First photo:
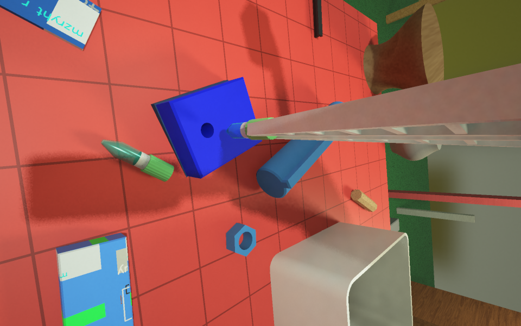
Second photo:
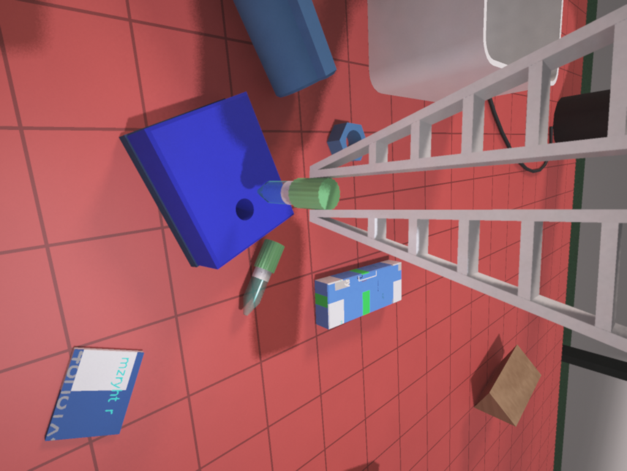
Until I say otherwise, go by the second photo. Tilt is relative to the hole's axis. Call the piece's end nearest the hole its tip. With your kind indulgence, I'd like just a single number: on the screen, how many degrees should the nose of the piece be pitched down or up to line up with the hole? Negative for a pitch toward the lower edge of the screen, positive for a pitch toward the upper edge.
-3°
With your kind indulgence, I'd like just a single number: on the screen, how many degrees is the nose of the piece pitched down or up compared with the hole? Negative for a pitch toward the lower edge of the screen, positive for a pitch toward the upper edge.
+3°
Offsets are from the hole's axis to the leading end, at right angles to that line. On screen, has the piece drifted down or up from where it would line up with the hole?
Up
